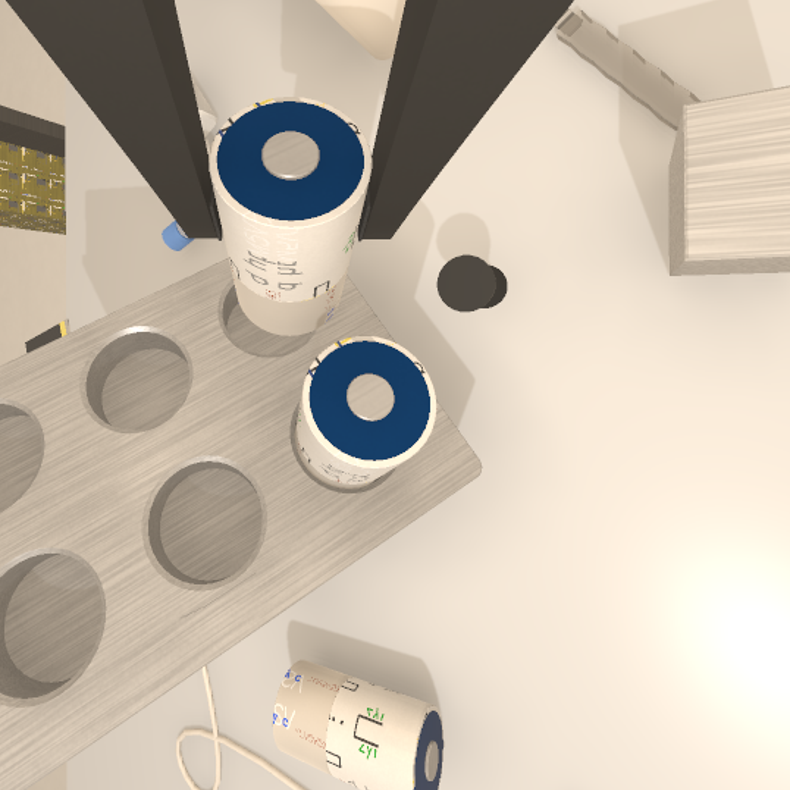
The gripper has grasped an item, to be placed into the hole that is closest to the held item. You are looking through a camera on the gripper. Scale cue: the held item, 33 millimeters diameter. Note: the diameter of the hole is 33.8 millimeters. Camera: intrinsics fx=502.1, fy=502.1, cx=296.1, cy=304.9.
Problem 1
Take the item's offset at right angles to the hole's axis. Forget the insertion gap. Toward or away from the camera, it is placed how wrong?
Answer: Too much toward the camera

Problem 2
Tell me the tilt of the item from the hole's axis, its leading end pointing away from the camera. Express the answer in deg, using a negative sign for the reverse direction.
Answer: 2

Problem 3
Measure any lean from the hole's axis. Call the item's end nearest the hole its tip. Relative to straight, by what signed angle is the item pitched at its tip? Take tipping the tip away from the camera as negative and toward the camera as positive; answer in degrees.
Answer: -2°

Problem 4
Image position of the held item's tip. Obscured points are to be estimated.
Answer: (289, 286)

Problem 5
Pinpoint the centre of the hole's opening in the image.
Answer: (269, 308)

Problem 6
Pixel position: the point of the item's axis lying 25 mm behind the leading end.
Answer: (289, 246)

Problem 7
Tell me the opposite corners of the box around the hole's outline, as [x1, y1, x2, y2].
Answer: [222, 267, 316, 353]

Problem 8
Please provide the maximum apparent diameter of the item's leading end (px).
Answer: 105

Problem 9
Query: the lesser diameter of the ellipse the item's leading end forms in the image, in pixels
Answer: 95

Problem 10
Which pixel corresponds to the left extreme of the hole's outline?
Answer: (222, 308)

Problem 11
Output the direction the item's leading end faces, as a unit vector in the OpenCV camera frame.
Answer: [-0.02, 0.39, 0.92]

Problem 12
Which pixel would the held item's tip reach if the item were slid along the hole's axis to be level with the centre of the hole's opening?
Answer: (287, 316)

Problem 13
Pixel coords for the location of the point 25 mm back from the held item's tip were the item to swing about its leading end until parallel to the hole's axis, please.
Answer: (291, 243)
